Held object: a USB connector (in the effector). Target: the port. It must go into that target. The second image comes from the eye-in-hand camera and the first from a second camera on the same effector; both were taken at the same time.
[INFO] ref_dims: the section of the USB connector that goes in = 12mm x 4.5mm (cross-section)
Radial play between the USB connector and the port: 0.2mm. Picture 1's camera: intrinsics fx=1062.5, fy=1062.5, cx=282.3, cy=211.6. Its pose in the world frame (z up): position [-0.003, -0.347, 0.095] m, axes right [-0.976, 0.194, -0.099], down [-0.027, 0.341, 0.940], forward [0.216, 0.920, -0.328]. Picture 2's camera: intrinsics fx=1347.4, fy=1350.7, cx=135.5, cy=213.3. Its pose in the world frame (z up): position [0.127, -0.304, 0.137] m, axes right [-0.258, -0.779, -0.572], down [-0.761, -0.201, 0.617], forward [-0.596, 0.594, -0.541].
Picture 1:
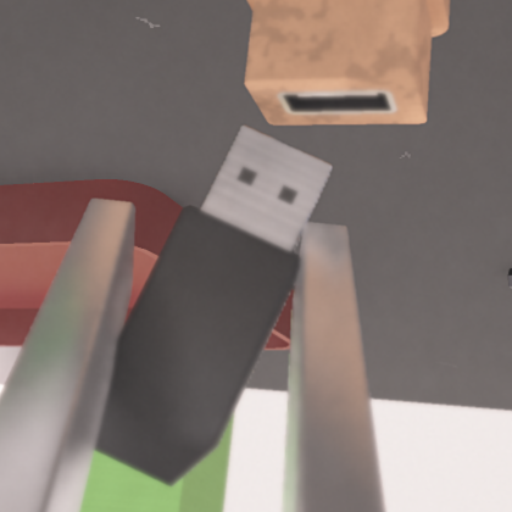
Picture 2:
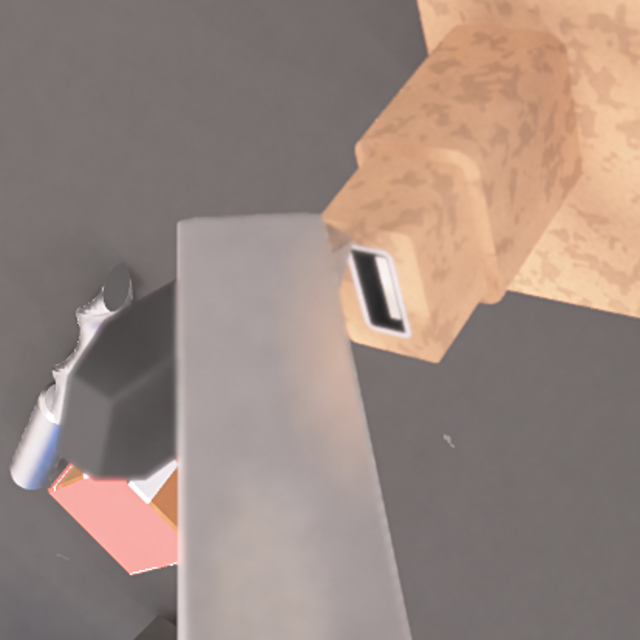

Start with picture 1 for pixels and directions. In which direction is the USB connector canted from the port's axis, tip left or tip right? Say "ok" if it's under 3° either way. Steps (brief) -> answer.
Tip at (287, 149)
30 mm back along its center line: (177, 375)
If it were straight, that would be at (260, 395)
The difference has a component of 86.8 px left
At about 8.79 px/mm, that's 86.8 / 8.79 = 9.9 mm
Its back end leans asin(9.9 / 30) = 19° that way, so its tip points right
Answer: right
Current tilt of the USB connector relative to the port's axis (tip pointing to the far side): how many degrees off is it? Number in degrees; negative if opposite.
-6
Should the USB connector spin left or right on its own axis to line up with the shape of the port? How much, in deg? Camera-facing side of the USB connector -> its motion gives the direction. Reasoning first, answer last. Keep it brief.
Across its tip, its midline runs from (242, 128) to (332, 169)
Matched to the port, that would run from (244, 133) to (331, 164)
So it's rolled about 18° right
Answer: 18° left
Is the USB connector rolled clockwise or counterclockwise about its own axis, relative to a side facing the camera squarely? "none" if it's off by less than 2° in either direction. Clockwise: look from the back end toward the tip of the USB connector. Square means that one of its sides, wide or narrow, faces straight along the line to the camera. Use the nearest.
counterclockwise
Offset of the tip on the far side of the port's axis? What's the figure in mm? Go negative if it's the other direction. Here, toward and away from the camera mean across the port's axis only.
4.3
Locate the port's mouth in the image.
(337, 102)
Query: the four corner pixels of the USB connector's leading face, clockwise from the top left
(242, 122), (333, 164), (330, 174), (242, 133)
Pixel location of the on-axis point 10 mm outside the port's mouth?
(330, 180)
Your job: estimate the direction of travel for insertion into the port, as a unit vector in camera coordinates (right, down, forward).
[0.10, -0.94, 0.33]
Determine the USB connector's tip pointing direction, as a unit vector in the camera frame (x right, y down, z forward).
[0.42, -0.88, 0.21]
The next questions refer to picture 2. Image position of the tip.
(326, 272)
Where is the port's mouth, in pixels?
(378, 291)
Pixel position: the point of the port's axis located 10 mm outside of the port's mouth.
(336, 348)
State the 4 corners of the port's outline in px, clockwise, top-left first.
(350, 247), (386, 255), (406, 334), (371, 325)
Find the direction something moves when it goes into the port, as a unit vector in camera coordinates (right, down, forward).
[0.57, -0.62, 0.54]
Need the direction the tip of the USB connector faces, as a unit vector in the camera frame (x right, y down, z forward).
[0.64, -0.32, 0.70]
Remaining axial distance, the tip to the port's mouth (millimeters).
4.8 mm
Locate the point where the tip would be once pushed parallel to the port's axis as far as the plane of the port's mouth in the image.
(347, 246)
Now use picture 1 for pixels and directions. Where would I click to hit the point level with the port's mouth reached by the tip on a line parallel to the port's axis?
(290, 113)
